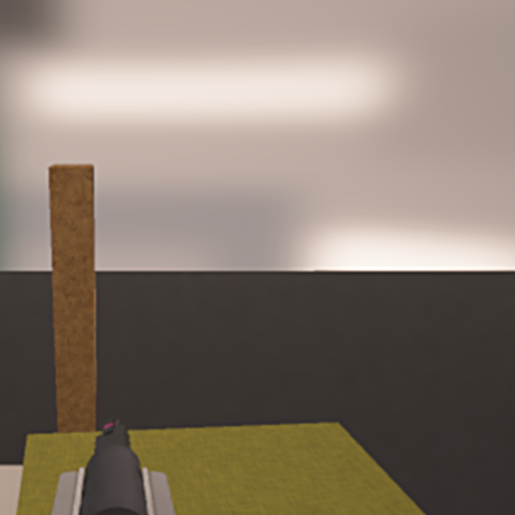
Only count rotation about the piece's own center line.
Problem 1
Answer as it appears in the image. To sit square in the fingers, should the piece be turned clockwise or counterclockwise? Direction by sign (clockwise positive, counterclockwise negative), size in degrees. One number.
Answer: 26
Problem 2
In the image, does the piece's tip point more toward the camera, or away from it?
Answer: away
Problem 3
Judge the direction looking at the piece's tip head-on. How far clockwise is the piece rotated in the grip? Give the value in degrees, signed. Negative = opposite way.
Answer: 26
